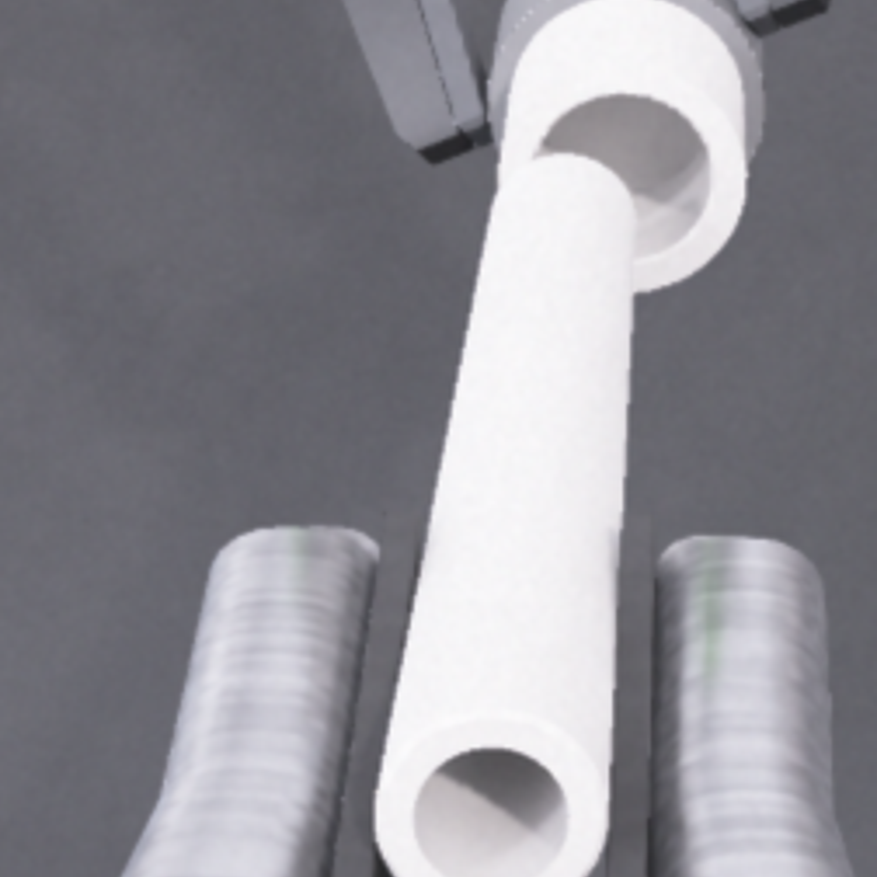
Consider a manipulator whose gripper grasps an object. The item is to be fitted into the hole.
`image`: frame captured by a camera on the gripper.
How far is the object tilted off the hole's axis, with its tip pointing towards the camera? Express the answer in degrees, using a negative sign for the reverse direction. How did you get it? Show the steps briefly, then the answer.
Tip at (563, 224)
50 mm back along its center line: (529, 505)
If it were straight, that would be at (525, 604)
The difference has a component of 97.0 px towards the camera
At about 18.28 px/mm, that's 97.0 / 18.28 = 5.3 mm
Its back end leans asin(5.3 / 50) = 6° that way, so its tip points away from the camera
So: -6
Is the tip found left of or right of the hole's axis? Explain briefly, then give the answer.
Tip at (563, 224), hole at (622, 179)
Gap along the axis ≈ 2.6 mm
Pushed straight in, it lands at (565, 209)
Its miss has a component of 55.2 px left
Scale that way ≈ 15.83 px/mm
Offset = 55.2 / 15.83 = 3.5 mm
So: Left
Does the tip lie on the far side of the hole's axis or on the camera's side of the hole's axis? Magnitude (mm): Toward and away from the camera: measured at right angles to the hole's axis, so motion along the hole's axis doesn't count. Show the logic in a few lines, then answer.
Tip at (563, 224), hole at (622, 179)
Gap along the axis ≈ 2.6 mm
Pushed straight in, it lands at (565, 209)
Its miss has a component of 33.9 px away from the camera
Scale that way ≈ 14.66 px/mm
Offset = 33.9 / 14.66 = 2.3 mm
So: 2.3 mm to the far side
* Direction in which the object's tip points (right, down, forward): [-0.08, -0.22, 0.97]
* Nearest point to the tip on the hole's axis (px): (622, 194)
